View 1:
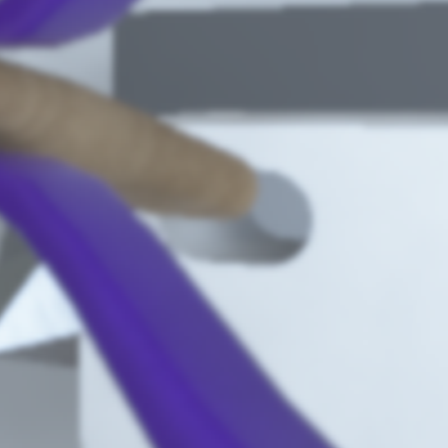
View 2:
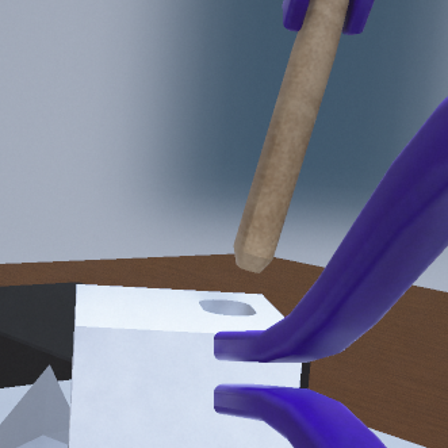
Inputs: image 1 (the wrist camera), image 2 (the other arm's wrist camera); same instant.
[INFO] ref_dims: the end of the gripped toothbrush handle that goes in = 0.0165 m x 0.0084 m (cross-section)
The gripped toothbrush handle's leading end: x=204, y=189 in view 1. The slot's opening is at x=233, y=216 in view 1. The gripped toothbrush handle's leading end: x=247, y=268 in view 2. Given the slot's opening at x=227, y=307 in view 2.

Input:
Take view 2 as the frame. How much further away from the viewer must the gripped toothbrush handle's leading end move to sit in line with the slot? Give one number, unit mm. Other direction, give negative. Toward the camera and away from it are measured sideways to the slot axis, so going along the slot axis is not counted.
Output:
-0.9
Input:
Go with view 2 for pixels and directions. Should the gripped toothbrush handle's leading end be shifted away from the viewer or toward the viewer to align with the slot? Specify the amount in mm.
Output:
toward, 0.9 mm
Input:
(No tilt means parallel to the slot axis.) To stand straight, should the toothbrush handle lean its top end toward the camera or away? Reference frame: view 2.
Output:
toward
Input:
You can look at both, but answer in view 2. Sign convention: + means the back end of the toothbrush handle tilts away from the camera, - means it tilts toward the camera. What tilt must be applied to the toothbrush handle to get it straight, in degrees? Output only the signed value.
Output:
-2.3
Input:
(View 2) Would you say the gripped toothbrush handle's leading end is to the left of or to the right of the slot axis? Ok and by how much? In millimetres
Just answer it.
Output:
right, 4.0 mm
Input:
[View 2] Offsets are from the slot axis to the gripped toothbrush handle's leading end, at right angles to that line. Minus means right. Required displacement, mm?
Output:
4.0 mm
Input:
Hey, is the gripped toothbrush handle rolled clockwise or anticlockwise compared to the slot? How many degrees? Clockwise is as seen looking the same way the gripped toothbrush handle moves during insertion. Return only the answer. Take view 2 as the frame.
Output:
clockwise, 0.9°
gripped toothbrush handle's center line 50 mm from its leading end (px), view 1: x=22, y=119
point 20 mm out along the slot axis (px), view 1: x=174, y=229
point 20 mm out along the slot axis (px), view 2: x=234, y=222
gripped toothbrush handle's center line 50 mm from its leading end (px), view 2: x=312, y=55
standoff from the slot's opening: 9.4 mm
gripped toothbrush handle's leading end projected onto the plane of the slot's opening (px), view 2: x=244, y=308
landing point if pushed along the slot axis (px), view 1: x=231, y=184
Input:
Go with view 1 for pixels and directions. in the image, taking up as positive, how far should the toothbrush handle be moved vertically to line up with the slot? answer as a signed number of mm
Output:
-4.0 mm
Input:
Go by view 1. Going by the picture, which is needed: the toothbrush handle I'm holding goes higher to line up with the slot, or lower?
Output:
lower
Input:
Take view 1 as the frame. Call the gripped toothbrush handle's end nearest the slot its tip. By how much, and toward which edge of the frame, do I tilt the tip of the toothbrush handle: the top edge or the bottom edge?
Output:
11.7° toward the top edge
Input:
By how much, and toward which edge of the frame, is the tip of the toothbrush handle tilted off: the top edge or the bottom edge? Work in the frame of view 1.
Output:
11.7° toward the bottom edge
